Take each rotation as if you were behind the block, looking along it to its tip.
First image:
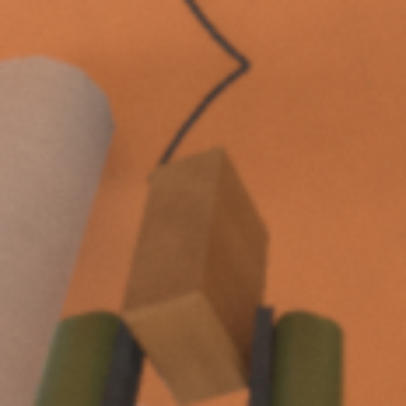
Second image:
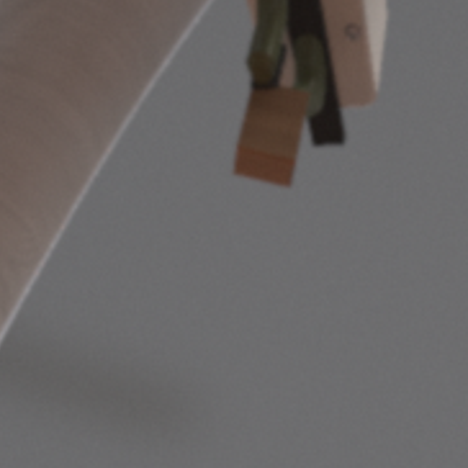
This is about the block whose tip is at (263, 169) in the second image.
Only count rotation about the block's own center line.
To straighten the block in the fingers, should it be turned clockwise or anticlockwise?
Clockwise
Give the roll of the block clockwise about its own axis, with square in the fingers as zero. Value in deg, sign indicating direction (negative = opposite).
-21
